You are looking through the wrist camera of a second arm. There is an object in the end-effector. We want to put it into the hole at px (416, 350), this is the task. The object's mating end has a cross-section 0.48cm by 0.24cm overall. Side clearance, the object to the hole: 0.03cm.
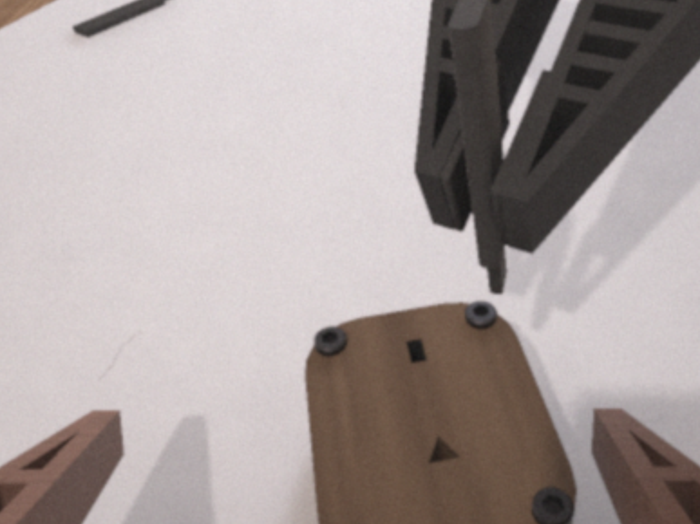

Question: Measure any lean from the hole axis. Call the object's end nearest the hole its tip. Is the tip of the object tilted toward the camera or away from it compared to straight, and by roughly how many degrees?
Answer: Away from the camera, 2°

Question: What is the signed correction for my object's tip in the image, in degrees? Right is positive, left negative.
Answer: -6°

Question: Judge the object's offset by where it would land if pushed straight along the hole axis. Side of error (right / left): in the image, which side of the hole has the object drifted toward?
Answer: Right

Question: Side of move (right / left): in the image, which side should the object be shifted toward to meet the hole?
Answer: Left

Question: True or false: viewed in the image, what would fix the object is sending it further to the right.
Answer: False

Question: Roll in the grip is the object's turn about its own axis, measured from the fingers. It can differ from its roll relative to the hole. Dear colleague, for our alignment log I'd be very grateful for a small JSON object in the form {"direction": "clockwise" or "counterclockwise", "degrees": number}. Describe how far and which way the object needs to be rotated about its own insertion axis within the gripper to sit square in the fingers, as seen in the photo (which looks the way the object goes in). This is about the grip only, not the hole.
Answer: {"direction": "clockwise", "degrees": 12}

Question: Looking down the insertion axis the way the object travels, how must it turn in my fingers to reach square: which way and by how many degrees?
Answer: Clockwise, 12 degrees

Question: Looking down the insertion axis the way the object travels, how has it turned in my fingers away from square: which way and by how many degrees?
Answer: Counterclockwise, 12 degrees

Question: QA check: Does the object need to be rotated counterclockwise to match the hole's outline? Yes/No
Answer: Yes

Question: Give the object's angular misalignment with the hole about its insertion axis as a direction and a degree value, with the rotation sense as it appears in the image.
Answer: clockwise 25 deg
